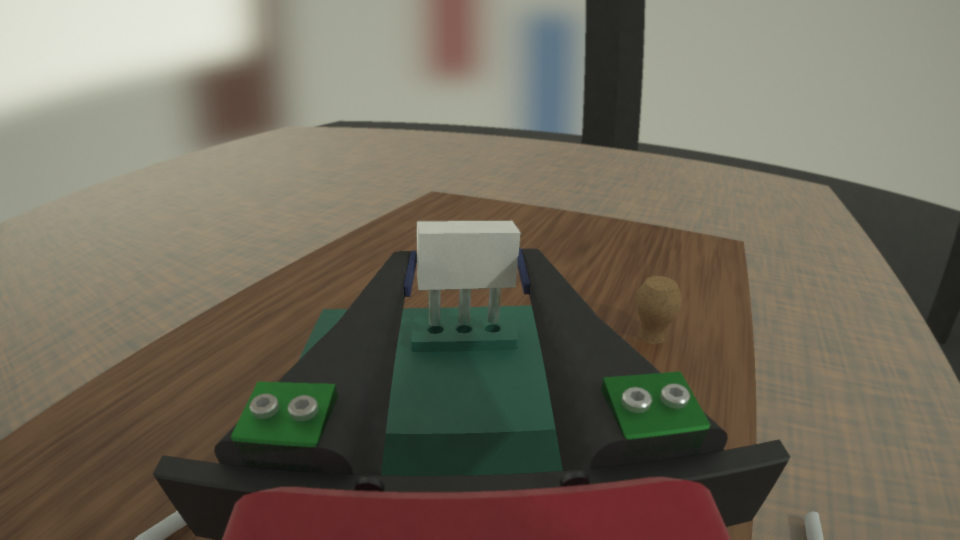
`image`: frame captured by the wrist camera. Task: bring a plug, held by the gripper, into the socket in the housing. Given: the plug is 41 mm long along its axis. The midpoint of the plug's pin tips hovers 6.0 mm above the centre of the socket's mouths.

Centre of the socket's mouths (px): (464, 327)
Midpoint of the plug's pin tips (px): (464, 321)
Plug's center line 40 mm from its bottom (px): (467, 228)
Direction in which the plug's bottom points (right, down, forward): [-0.05, 0.91, 0.42]
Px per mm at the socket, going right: 2.4
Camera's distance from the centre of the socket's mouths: 20.2 cm
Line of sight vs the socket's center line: 58 deg
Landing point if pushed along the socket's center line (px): (464, 334)
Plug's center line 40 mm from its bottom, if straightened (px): (461, 229)
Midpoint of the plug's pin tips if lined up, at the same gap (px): (463, 315)
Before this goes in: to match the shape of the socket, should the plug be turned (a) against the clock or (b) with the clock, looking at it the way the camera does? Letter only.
b
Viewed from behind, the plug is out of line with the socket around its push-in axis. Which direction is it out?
Counterclockwise
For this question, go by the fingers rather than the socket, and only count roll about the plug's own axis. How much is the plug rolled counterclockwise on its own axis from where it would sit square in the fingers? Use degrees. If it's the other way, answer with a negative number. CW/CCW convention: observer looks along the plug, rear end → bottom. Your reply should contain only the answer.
7
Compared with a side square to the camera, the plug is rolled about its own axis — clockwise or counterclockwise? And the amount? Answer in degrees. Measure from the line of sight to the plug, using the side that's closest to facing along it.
Counterclockwise, 9 deg
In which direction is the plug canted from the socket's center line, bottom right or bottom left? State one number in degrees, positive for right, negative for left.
-3
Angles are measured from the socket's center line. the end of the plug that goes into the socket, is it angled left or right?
left
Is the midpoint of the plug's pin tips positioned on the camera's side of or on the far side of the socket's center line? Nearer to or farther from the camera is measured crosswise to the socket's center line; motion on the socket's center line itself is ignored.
Camera's side
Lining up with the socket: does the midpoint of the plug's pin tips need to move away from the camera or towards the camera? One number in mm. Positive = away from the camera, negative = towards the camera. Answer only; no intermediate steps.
5.0
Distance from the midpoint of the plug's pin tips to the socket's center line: 5.0 mm
